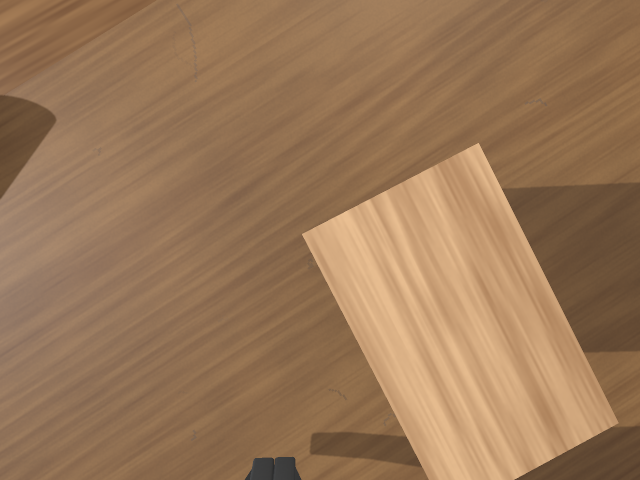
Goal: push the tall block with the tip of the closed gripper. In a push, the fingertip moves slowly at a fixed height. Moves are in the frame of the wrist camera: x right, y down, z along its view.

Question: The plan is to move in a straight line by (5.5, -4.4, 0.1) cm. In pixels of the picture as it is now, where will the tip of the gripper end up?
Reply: (455, 320)

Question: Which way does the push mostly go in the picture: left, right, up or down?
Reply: right

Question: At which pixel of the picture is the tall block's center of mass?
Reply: (401, 292)

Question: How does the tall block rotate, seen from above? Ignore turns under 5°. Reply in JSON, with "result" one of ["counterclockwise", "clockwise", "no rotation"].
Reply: {"result": "counterclockwise"}

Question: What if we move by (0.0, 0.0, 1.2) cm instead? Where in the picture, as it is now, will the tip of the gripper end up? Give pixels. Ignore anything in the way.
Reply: (278, 447)
